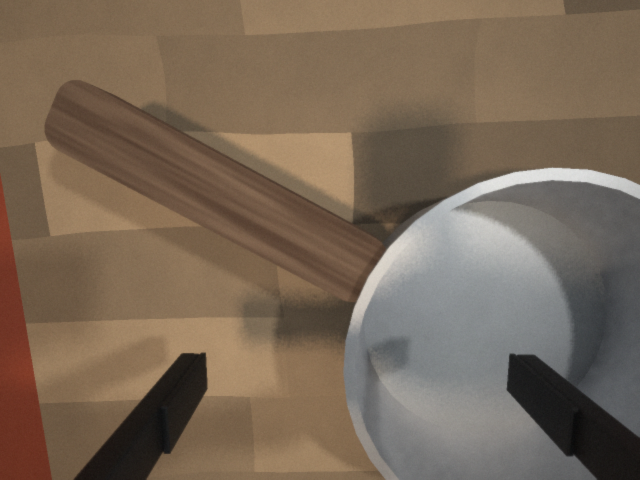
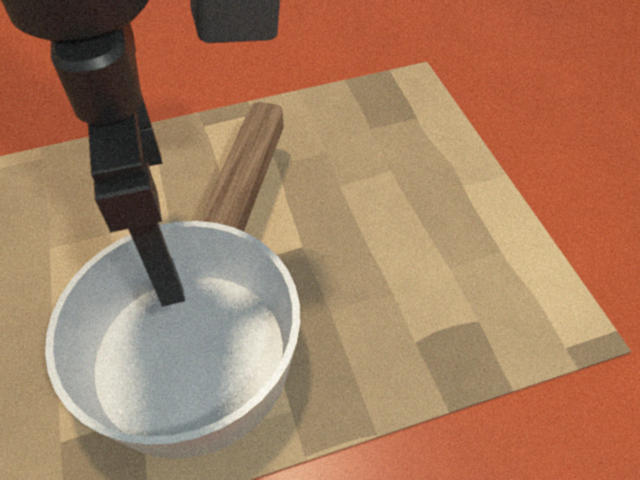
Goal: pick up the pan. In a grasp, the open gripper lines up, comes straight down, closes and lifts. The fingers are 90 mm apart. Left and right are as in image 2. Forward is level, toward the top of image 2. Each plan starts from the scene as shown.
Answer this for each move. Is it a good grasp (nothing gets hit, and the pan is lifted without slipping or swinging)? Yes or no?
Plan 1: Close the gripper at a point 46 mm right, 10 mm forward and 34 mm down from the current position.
No
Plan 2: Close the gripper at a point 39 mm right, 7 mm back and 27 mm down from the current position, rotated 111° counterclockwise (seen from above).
No
